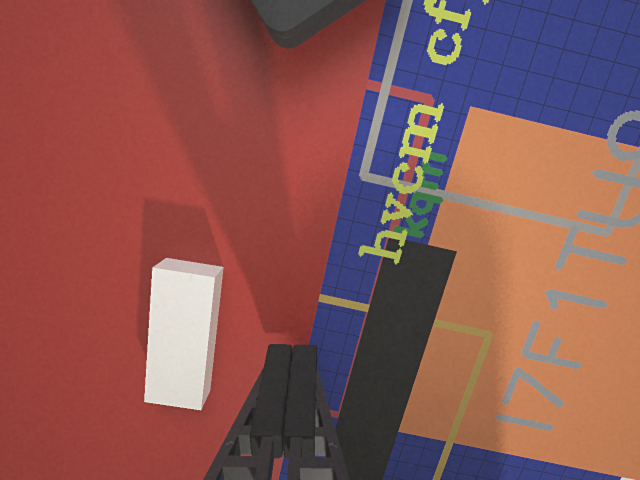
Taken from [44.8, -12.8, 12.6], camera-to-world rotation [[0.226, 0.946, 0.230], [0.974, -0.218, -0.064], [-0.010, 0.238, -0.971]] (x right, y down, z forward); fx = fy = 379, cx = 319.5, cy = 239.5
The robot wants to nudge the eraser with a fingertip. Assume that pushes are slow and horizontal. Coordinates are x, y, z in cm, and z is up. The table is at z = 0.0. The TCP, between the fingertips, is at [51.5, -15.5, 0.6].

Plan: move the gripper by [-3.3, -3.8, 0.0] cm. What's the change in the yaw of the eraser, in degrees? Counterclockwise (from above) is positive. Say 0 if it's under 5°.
47

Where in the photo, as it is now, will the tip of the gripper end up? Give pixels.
[159, 292]

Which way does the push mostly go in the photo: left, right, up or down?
left
